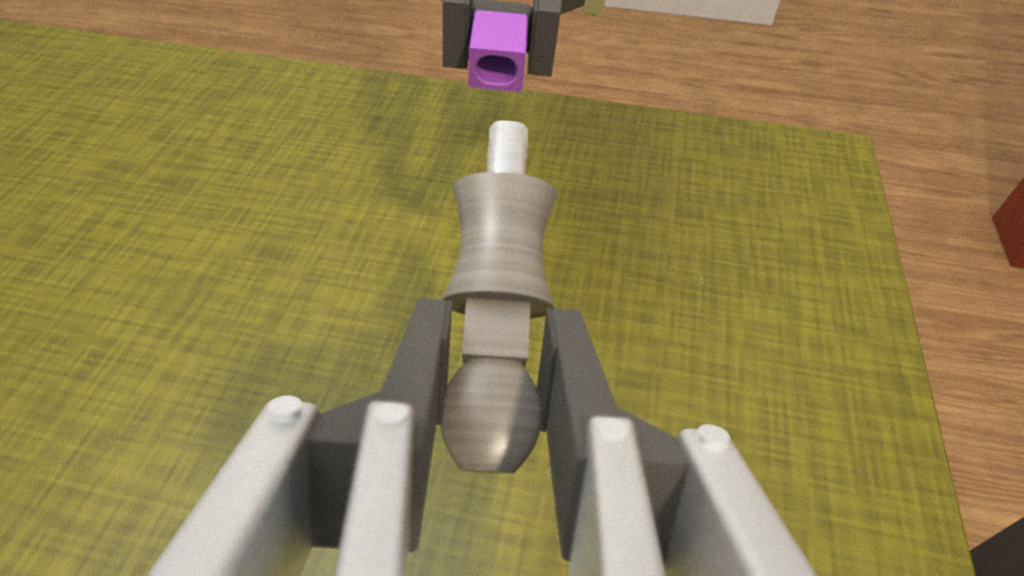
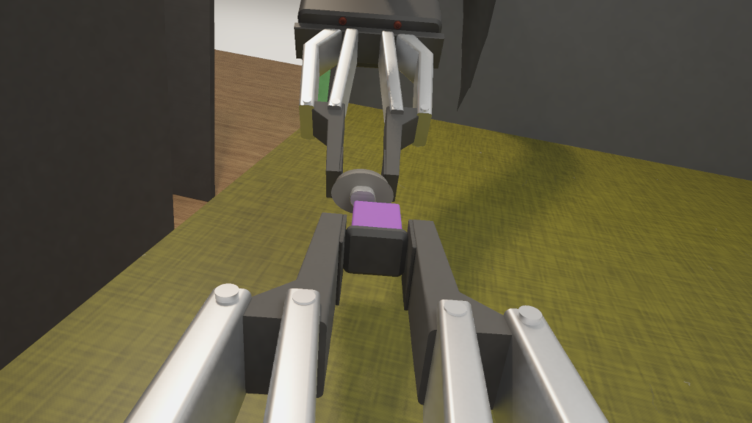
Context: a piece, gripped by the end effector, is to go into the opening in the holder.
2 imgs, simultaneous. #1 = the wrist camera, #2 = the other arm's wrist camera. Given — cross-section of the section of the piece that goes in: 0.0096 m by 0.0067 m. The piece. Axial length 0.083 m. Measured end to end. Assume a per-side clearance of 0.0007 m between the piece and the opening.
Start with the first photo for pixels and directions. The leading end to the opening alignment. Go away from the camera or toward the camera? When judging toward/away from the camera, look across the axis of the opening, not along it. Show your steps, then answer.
The first photo: leading end at [508, 129], opening at [496, 70]
The second photo: leading end at [362, 199], opening at [375, 219]
Let g be the gap along the axis, d the offset away from the first photo's camera, and s the offset to the right in the first photo
s ≈ 4.5 mm
In the first photo it looks 13.4 mm out along the axis: 0.54 g + 0.84 d - 0.02 s = 13.4
In the second photo it looks 7.1 mm out along the axis: 0.43 g - 0.9 d + 0.07 s = 7.1
Solving: g = 21.1 mm, d = 2.5 mm
=> toward
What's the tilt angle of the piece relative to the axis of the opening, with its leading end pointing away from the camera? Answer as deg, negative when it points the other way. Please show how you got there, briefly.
If it were straight, the piece would be seen about 37° from end-on
It's seen about 53° from end-on
Its tail end leans 53 - 37 = 16° away from the camera, so its leading end points toward the camera
=> -16
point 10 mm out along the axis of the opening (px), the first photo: [494, 92]
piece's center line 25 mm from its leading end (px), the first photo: [503, 216]
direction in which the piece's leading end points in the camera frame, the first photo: [0.05, -0.92, 0.38]
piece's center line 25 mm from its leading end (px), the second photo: [362, 192]
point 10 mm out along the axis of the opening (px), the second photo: [375, 206]
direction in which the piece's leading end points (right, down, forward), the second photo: [0.03, 0.15, -0.99]
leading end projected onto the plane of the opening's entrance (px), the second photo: [361, 225]
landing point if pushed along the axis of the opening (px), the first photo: [512, 80]
